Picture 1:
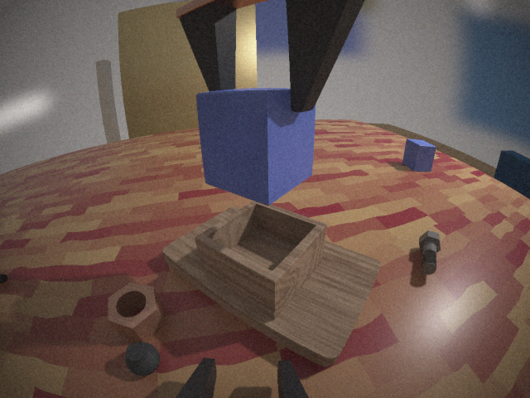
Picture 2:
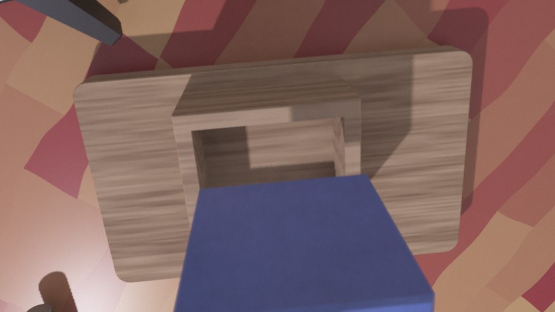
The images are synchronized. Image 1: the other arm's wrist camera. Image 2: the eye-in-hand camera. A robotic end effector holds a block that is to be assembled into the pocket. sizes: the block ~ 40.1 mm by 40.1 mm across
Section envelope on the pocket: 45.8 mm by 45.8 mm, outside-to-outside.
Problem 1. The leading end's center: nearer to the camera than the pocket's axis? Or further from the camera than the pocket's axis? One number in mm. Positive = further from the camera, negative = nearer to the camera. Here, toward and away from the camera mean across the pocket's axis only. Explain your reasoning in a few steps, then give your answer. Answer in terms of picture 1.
Picture 1: leading end at (260, 180), pocket at (262, 231)
Picture 2: leading end at (288, 250), pocket at (273, 192)
Let g be the gap along the axis, d the offset away from picture 1's camera, and s the offset to the right in picture 1
s ≈ -0.6 mm
In picture 1 it looks 26.2 mm out along the axis: 0.81 g + 0.59 d = 26.2
In picture 2 it looks 1.9 mm across the axis (right is positive): 0.6 d - 0.8 s = 1.9
Solving: g = 30.6 mm, d = 2.4 mm
Answer: 2.4
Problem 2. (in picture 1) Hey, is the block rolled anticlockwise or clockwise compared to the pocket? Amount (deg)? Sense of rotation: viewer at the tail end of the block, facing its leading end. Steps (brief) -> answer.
Across its leading end, its midline runs from (233, 172) to (291, 189)
Matched to the pocket, that would run from (233, 172) to (291, 189)
So it's rolled about 0°
Answer: 0°
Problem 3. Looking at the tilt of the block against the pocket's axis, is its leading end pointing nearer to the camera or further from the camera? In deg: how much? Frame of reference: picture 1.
0°
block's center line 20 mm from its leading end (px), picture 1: (258, 142)
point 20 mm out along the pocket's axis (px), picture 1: (261, 200)
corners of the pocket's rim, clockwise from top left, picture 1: (206, 236), (256, 203), (316, 225), (272, 271)
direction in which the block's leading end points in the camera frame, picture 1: [0.02, 0.88, 0.47]
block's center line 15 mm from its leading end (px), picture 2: (293, 287)
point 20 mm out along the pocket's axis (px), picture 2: (277, 224)
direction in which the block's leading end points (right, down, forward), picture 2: [-0.06, -0.37, 0.93]
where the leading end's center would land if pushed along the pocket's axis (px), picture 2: (280, 196)
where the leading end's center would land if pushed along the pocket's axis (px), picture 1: (261, 228)
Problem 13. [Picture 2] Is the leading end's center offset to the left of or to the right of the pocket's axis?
right
